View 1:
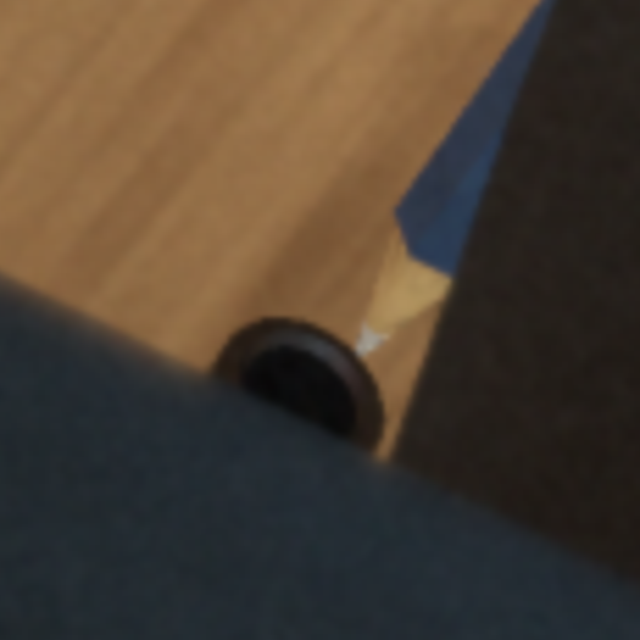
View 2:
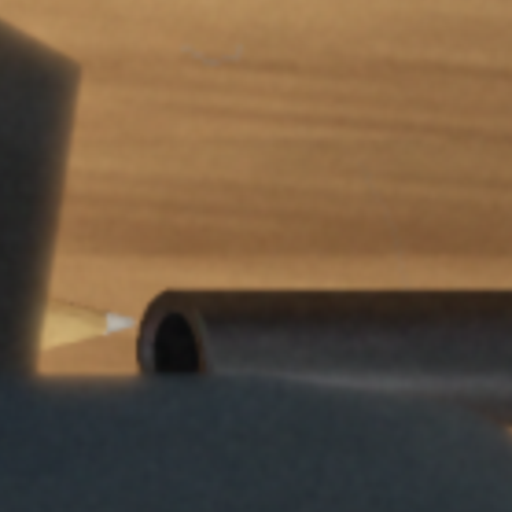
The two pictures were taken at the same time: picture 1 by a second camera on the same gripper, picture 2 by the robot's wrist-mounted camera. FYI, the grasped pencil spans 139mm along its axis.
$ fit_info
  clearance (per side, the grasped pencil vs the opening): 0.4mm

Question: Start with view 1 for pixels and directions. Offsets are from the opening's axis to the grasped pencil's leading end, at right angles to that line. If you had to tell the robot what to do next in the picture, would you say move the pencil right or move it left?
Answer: I'd say move it left.

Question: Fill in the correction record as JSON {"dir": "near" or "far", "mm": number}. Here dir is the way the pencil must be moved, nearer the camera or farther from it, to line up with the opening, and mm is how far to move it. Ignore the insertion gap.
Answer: {"dir": "near", "mm": 3.4}

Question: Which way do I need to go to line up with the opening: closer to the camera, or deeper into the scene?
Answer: Closer to the camera.

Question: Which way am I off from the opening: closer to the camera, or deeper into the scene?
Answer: Deeper into the scene.
